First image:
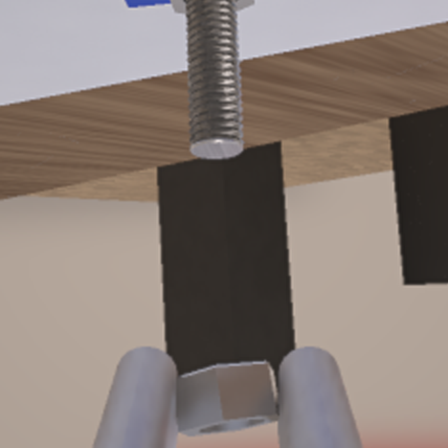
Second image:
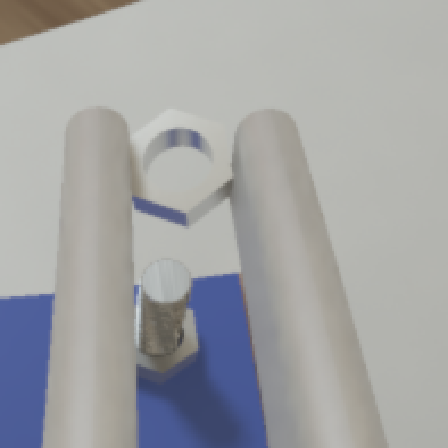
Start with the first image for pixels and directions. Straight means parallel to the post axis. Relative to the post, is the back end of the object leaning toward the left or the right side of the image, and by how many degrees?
Toward the right side, 7 degrees
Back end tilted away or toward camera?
toward
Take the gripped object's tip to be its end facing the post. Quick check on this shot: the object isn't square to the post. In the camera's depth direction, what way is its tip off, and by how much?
Away from the camera, 8°
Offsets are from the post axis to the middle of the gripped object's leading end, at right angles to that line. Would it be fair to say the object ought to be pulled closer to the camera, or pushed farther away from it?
pulled
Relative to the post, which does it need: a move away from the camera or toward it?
toward
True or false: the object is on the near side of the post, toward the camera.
False
